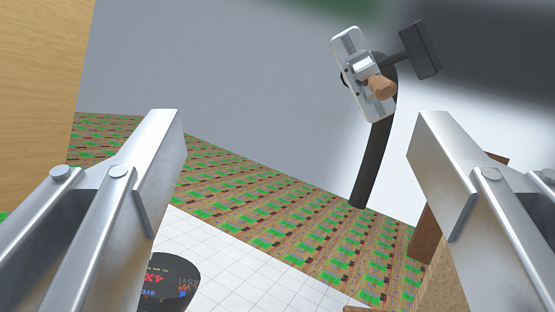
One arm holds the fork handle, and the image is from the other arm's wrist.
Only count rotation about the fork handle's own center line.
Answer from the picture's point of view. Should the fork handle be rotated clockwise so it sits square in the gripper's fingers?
yes

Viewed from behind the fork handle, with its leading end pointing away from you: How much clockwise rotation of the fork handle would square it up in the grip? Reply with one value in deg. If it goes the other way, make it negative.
-6
